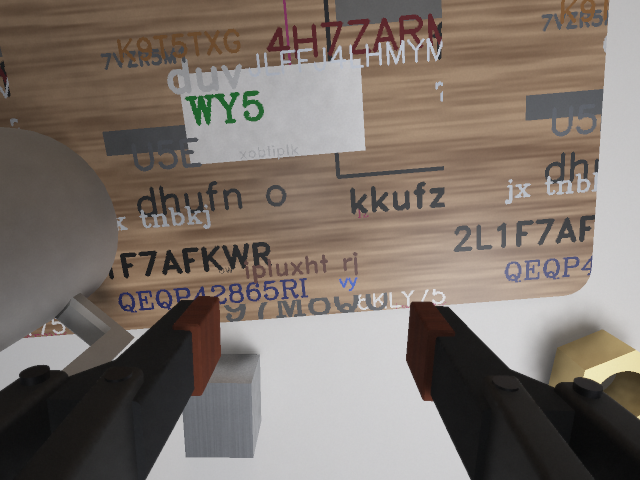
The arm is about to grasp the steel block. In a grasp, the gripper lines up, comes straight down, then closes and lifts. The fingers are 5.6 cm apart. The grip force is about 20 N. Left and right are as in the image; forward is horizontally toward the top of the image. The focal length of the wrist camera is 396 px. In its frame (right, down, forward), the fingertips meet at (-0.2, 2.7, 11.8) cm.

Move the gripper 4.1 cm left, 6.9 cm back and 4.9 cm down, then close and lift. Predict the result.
It's held firmly, and lifts cleanly.
